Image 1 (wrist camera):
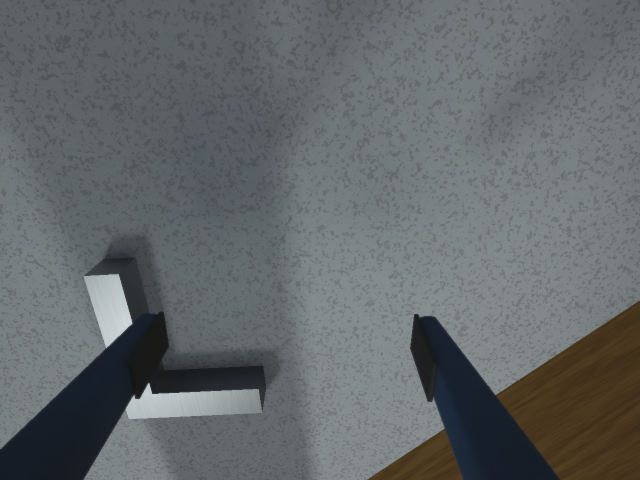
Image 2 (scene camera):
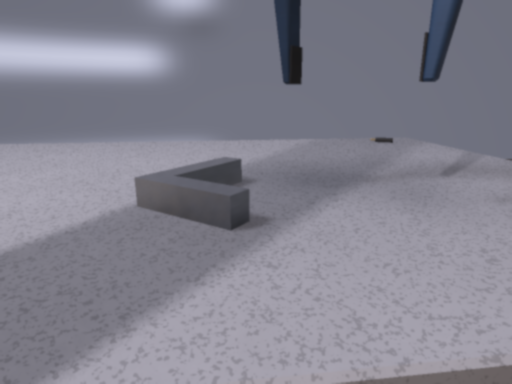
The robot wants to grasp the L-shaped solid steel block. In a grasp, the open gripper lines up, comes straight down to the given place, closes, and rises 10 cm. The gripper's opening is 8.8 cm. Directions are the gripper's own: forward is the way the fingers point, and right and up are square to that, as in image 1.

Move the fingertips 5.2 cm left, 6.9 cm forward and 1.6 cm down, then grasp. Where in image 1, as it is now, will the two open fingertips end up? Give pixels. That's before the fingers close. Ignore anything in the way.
[118, 277] and [284, 279]

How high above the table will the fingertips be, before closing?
1.1 cm

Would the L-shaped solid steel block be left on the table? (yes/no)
yes

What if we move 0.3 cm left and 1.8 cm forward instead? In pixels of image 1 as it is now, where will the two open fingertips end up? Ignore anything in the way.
[175, 302] and [395, 305]

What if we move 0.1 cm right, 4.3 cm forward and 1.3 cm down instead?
[203, 297] and [391, 299]
